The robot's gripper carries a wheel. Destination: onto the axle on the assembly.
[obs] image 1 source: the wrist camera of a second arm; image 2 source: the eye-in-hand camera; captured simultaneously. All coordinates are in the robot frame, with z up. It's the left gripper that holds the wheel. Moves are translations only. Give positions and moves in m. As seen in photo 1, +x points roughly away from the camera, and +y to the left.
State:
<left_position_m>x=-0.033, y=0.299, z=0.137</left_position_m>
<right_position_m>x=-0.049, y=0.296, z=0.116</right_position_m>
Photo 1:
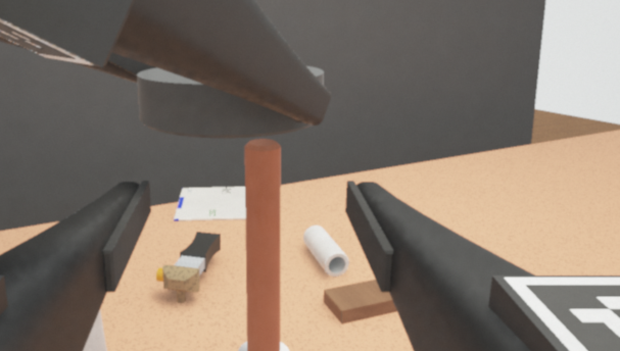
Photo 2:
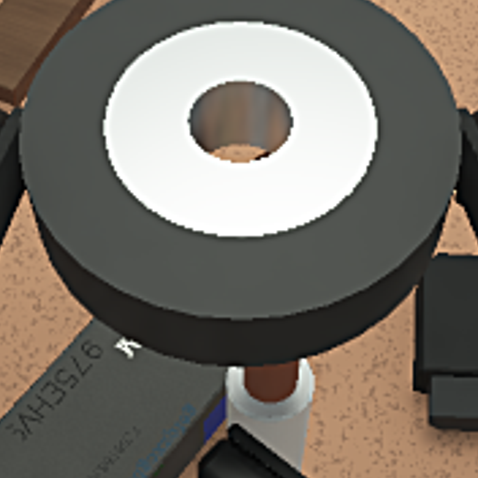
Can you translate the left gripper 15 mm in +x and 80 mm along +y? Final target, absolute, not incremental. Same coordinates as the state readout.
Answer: x=-0.018, y=0.379, z=0.137
